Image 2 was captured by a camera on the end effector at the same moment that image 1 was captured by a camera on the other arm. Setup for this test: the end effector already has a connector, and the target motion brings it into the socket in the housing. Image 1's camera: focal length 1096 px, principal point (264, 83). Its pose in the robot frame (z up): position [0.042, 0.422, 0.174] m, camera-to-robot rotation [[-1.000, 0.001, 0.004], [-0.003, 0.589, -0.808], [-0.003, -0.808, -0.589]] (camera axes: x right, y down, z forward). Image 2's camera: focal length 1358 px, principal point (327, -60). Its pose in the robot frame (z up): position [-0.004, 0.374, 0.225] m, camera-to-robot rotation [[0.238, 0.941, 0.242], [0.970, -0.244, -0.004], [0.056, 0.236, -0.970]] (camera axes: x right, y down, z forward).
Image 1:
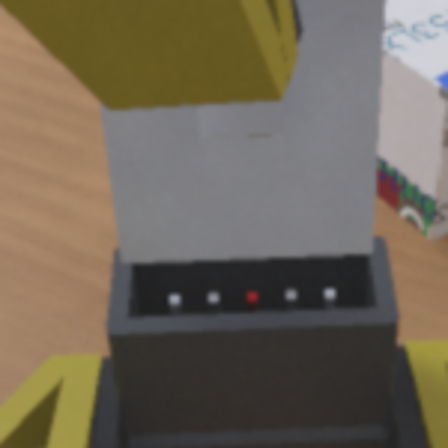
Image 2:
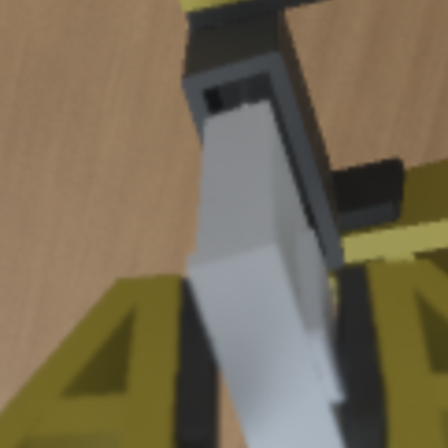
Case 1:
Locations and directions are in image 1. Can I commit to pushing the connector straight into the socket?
Yes. It's lined up and straight, so guide it straight in.

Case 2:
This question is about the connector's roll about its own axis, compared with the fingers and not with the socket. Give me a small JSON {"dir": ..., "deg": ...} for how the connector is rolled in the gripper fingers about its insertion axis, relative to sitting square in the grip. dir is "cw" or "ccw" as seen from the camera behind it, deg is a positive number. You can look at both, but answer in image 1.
{"dir": "ccw", "deg": 14}

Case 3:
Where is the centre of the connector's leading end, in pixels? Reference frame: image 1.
(246, 234)

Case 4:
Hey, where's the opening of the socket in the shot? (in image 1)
(251, 282)

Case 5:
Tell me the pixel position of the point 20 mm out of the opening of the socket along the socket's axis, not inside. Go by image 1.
(244, 70)

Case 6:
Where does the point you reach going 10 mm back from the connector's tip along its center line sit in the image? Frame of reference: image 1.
(242, 128)

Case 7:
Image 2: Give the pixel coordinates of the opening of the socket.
(265, 174)

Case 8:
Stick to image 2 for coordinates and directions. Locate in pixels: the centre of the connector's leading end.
(267, 202)

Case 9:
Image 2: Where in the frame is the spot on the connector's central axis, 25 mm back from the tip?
(273, 363)

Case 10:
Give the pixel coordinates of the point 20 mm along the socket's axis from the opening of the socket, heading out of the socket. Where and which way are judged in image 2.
(269, 285)

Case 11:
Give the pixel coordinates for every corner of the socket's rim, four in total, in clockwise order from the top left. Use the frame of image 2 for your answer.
(201, 90), (268, 70), (326, 255), (262, 274)

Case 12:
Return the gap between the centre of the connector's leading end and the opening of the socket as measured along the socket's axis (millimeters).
5.1 mm

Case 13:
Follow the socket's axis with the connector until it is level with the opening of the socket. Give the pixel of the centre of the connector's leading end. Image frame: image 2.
(266, 177)

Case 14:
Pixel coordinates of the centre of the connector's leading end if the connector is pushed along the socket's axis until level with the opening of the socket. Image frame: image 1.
(248, 283)

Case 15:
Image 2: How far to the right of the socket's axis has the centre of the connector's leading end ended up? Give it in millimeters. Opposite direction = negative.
+0.1

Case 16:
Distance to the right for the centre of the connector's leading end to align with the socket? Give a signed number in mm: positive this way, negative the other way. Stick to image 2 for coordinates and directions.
-0.1

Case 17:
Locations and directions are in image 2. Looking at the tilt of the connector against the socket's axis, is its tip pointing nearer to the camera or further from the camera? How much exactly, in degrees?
0 degrees

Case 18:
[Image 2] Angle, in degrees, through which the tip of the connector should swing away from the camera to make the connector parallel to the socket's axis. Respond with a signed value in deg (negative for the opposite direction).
0
